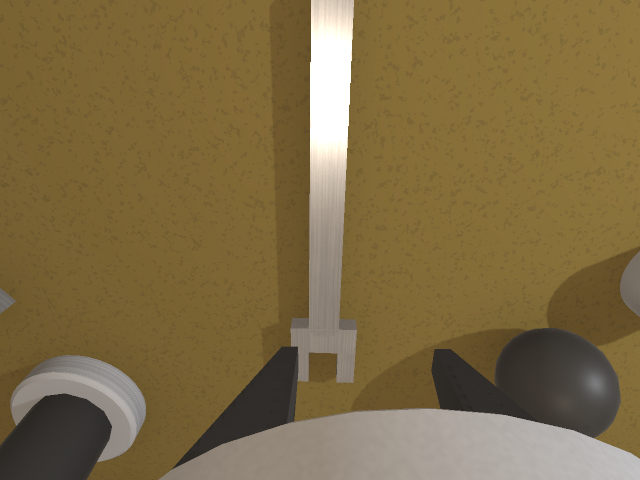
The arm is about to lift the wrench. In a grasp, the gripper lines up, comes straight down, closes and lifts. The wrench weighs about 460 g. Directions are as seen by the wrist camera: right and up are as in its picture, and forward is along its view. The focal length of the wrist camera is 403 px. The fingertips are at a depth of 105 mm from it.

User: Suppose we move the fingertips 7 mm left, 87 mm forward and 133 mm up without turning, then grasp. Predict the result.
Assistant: It swings in the fingers, since they grip too far from its center of mass.

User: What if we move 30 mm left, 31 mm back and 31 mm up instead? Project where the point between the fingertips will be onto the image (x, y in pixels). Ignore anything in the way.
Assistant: [220, 242]

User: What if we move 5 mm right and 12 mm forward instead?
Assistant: [377, 346]
